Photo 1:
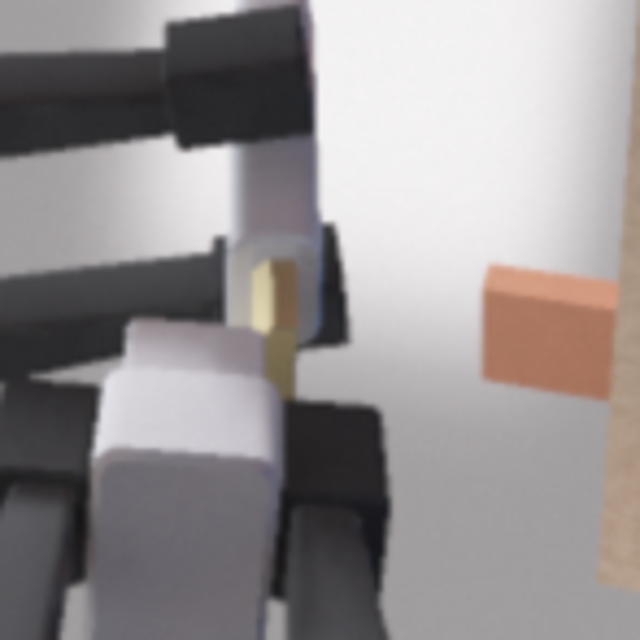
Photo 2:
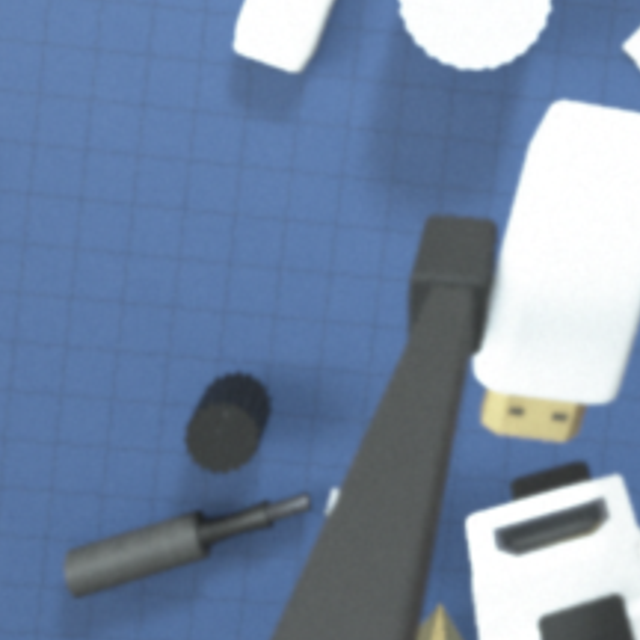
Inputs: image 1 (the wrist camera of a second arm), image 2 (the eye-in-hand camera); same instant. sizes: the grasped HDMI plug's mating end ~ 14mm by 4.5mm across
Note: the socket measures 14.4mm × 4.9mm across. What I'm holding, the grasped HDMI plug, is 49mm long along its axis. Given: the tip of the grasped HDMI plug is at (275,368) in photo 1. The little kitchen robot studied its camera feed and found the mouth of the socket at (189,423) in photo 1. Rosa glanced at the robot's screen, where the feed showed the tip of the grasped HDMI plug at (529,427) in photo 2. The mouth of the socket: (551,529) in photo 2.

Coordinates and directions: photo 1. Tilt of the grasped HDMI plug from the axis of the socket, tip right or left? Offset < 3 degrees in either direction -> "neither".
neither
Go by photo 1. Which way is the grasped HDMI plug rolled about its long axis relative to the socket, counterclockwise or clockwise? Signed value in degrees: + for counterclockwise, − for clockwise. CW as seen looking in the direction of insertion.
-4
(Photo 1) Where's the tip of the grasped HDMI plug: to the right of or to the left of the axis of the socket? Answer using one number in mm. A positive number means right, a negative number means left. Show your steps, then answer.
Tip at (275,368), socket at (189,423)
Gap along the axis ≈ 10.7 mm
Pushed straight in, it lands at (275,427)
Its miss has a component of 85.4 px right
Scale that way ≈ 10.24 px/mm
Offset = 85.4 / 10.24 = 8.3 mm
Answer: 8.3
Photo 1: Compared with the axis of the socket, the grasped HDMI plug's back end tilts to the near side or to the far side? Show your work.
Tip at (275,368)
30 mm back along its center line: (273,144)
If it were straight, that would be at (275,230)
The difference has a component of 96.6 px to the near side
At about 7.74 px/mm, that's 96.6 / 7.74 = 12.5 mm
Its back end leans asin(12.5 / 30) = 25° that way, so its tip points to the far side
Answer: Near side
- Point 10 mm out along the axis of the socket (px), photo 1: (193,367)
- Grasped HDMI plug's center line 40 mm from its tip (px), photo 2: (601,183)
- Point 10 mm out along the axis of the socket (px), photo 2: (538,472)
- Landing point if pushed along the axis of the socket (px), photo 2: (543,486)
